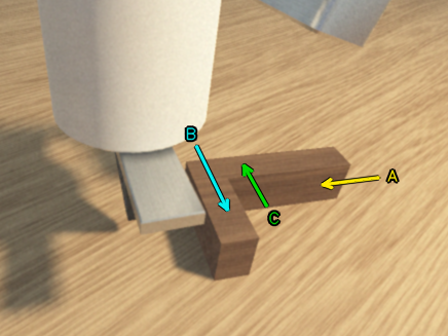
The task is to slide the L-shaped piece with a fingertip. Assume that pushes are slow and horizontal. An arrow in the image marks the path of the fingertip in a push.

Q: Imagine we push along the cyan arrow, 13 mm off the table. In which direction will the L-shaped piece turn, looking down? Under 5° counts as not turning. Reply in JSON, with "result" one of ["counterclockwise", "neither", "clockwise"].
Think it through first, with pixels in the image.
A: The push goes from [196, 146] to [227, 209].
In the image, it goes mostly down.
The center of mass is at [253, 193].
The push's line passes left of the center of mass.
Pushing down, left of the center of mass, turns it counterclockwise.
Answer: {"result": "counterclockwise"}
